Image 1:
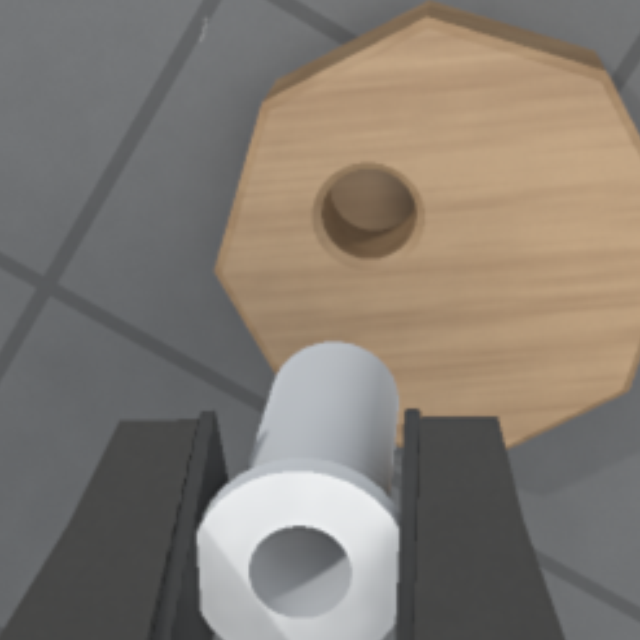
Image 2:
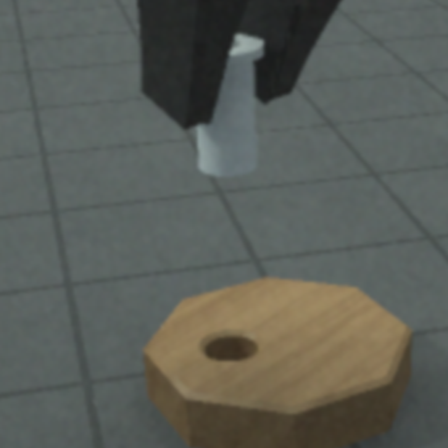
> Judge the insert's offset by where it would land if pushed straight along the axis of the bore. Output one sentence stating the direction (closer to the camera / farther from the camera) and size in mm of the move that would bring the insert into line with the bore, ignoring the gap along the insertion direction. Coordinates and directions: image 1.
Move it 2.5 mm closer to the camera.

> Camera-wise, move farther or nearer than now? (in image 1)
Nearer

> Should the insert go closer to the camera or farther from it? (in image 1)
Closer
